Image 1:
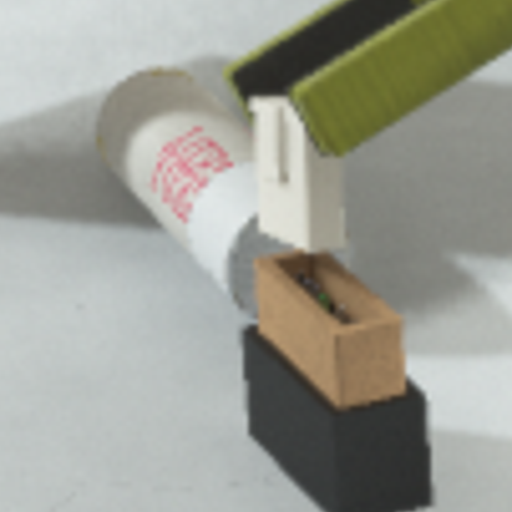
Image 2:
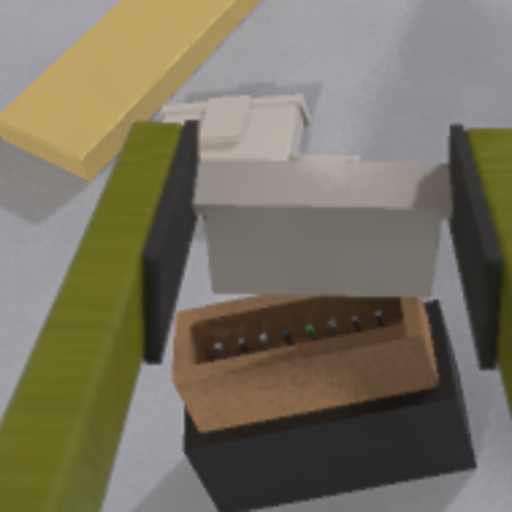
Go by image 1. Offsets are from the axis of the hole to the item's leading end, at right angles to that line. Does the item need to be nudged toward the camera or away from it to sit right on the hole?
Toward it
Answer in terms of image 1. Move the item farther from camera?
No
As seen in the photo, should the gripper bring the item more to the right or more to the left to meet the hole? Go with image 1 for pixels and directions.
It should bring it more to the right.
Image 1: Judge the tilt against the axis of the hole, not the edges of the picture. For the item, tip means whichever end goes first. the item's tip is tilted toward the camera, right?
yes
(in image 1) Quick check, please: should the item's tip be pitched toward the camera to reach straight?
No
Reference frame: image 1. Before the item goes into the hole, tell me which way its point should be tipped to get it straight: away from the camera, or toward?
Away
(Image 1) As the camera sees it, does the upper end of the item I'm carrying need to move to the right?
No
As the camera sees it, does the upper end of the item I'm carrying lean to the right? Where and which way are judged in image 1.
Yes
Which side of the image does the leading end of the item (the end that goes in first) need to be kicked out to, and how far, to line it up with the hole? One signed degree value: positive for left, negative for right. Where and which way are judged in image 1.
-2°
